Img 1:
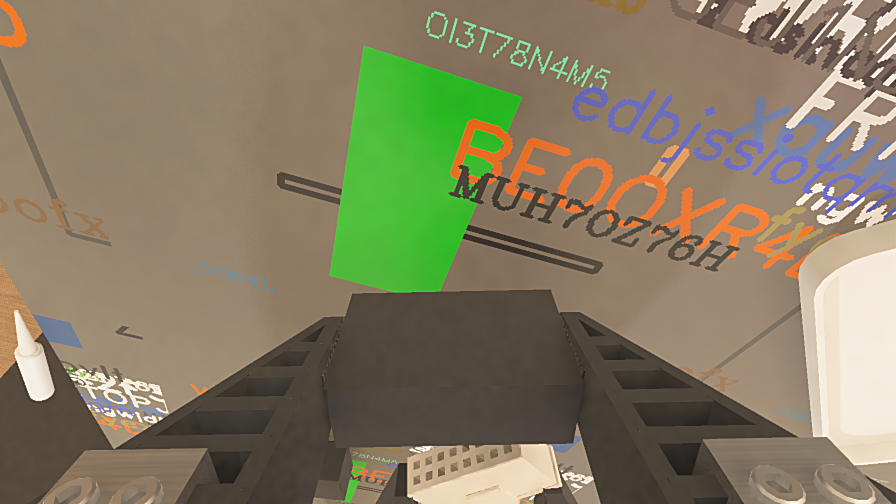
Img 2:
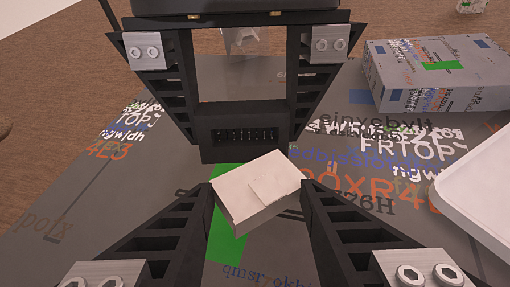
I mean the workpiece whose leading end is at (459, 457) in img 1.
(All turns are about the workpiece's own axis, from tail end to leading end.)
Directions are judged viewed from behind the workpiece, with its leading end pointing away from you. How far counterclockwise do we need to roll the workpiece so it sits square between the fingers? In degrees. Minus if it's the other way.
4
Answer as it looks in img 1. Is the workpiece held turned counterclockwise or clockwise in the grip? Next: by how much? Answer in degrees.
Counterclockwise, 4°
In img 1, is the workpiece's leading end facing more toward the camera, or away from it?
Toward
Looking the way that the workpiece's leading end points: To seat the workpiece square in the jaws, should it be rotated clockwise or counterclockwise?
Counterclockwise
